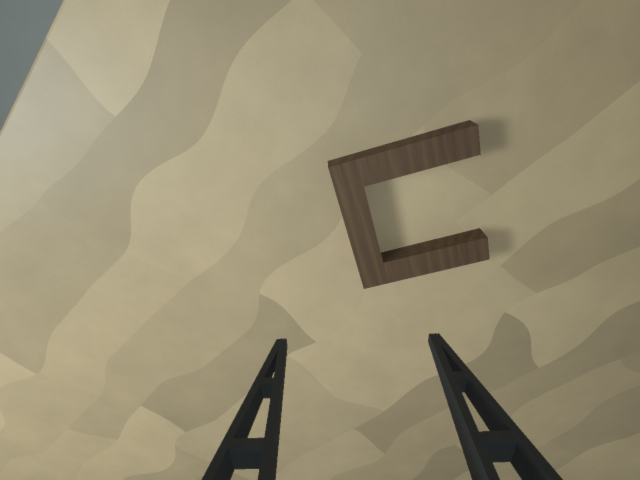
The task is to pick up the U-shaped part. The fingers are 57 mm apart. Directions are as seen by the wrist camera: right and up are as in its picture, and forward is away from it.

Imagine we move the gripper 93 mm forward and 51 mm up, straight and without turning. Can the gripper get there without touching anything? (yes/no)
no
